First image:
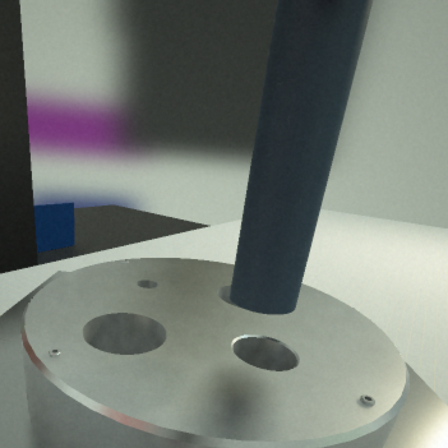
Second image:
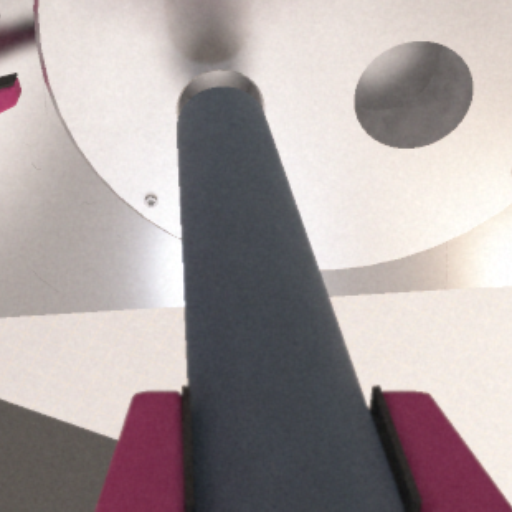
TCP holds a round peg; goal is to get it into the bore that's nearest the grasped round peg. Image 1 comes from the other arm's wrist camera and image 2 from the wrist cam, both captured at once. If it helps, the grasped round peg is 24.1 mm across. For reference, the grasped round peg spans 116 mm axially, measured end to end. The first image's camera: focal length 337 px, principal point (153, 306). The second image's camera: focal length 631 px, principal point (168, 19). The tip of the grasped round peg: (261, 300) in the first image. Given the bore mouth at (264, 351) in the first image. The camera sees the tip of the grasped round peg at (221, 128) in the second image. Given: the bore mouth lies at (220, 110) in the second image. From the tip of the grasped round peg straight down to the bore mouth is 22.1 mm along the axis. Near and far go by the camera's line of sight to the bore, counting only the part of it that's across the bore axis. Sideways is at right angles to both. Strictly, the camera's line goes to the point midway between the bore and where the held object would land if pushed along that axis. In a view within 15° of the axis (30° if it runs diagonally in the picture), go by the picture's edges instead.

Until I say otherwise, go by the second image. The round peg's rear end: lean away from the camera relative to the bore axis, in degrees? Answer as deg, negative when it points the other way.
-1
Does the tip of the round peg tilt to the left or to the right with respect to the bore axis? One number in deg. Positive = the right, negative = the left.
-1
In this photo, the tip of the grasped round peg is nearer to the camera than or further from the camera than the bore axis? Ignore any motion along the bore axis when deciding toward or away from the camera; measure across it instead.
Nearer
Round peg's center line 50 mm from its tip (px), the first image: (291, 155)
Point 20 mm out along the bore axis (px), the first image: (275, 306)
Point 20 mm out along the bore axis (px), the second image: (226, 143)
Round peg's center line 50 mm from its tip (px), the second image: (245, 249)
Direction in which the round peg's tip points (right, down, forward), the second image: [-0.01, -0.30, 0.96]
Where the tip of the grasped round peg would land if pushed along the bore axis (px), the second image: (215, 92)
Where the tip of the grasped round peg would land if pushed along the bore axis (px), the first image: (250, 350)
